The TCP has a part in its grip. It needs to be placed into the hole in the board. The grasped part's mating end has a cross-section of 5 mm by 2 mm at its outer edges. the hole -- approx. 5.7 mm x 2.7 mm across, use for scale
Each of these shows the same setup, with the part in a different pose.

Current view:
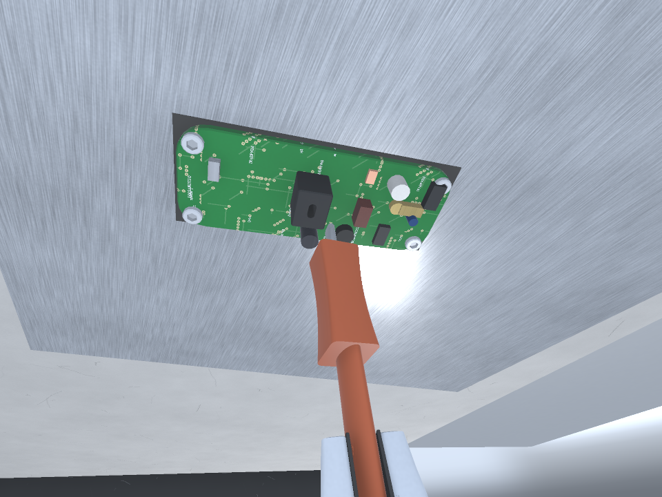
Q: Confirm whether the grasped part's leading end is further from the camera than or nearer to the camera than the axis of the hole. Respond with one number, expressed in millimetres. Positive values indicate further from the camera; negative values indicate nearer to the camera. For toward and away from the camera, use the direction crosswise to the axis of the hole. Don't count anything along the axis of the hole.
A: +0.8
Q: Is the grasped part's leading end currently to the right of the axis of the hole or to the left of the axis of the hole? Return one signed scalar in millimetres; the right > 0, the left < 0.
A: +5.1
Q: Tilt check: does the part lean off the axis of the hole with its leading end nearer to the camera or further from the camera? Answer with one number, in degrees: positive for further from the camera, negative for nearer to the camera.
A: -6.5
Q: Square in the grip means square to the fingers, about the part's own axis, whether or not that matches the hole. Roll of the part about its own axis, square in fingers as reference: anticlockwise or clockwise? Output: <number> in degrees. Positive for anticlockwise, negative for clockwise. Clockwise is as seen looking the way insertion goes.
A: -16.9

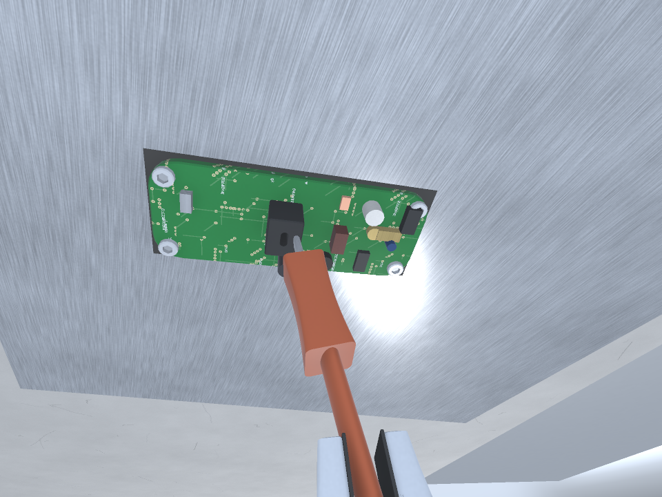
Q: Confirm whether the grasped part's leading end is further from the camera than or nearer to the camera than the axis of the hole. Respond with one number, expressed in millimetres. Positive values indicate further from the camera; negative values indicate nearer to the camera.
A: -2.2
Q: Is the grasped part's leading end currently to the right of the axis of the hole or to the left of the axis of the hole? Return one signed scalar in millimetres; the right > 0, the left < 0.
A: +4.0
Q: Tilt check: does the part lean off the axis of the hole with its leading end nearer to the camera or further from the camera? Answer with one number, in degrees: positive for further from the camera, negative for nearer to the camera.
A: -7.0
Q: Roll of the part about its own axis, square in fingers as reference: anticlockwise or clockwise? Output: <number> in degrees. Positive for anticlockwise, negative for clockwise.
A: -1.2

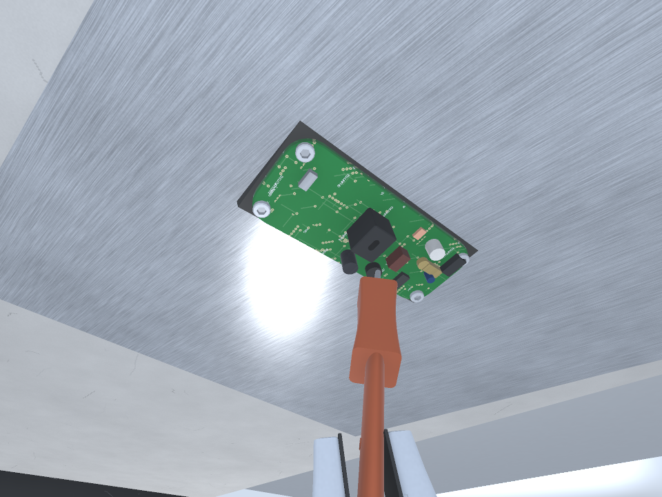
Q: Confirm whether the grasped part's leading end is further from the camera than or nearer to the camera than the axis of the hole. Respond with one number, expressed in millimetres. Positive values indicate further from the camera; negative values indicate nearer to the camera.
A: +1.1
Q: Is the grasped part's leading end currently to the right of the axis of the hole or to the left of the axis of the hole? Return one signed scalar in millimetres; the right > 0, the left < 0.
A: -1.8
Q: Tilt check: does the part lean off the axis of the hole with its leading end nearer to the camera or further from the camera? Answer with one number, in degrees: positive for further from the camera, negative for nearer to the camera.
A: +13.6
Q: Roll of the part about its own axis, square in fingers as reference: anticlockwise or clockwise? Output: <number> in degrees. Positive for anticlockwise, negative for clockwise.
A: -2.4

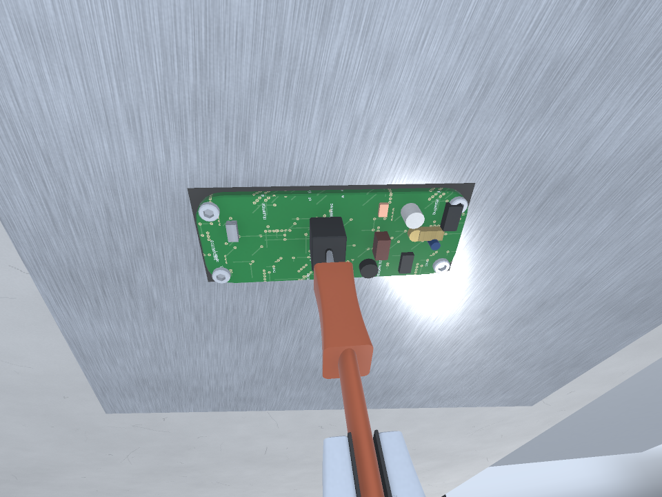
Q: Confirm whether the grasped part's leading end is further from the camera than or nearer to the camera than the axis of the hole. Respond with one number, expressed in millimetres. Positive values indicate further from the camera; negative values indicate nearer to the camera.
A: 0.0
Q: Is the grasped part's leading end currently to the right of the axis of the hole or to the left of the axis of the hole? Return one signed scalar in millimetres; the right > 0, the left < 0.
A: 0.0
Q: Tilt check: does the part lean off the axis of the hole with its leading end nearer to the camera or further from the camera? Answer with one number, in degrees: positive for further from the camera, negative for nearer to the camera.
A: 0.0
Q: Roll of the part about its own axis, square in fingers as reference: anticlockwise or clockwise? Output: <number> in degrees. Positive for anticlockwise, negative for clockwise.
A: 0.0

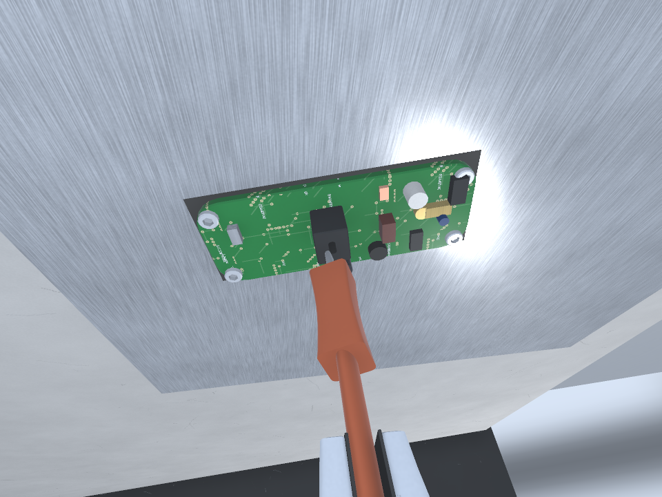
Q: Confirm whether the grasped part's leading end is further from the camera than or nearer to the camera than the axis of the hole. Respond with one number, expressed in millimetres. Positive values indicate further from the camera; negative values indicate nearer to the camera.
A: +2.8
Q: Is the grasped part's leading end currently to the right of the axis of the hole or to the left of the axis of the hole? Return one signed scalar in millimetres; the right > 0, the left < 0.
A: -1.7
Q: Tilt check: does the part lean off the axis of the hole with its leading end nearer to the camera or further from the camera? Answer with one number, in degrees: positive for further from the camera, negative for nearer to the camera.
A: +6.8
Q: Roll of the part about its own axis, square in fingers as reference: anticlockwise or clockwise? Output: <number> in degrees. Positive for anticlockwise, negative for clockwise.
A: +22.3
